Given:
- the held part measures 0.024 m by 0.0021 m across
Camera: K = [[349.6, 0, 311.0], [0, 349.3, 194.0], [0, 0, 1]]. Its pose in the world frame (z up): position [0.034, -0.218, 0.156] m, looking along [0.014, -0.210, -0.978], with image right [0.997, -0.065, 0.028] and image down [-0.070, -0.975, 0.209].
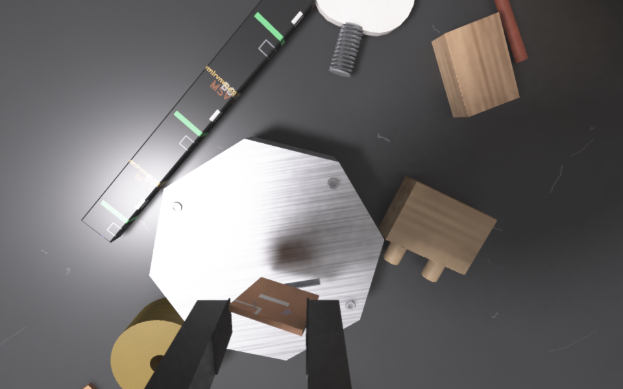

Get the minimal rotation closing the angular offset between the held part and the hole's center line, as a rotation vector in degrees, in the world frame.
[11, 11, 0]

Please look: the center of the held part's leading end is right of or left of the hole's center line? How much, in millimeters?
Left, 1 mm

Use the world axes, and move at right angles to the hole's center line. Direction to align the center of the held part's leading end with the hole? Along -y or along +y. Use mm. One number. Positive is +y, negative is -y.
-4

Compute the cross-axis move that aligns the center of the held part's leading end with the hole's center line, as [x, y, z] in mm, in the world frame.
[0.0, -3.8, 0.0]

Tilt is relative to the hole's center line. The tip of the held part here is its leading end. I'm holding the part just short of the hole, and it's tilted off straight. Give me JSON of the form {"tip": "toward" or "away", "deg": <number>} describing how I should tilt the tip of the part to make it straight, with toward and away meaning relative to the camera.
{"tip": "toward", "deg": 9}

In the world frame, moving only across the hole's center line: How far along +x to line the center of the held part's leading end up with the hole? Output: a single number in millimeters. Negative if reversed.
0

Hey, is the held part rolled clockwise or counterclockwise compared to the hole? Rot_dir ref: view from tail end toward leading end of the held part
Clockwise

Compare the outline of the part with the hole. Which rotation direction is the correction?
Counterclockwise

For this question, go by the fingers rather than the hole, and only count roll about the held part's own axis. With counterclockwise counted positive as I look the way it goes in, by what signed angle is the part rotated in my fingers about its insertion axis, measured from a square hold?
-15°

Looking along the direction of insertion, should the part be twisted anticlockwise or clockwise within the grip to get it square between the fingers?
anticlockwise

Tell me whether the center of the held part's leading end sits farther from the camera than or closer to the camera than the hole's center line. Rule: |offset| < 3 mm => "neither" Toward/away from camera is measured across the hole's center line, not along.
Closer

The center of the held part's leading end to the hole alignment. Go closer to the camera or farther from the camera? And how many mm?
Farther, 4 mm

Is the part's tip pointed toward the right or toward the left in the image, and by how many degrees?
Toward the right, 12°

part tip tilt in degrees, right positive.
12
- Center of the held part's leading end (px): (289,288)
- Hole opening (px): (290,286)
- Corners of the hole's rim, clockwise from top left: (261,287), (319,278), (320,284), (262,293)
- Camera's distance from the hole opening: 15.1 cm
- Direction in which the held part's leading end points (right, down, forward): [0.17, -0.04, 0.99]
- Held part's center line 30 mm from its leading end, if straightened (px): (286,334)
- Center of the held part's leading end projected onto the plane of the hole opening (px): (290,277)
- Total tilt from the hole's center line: 15°
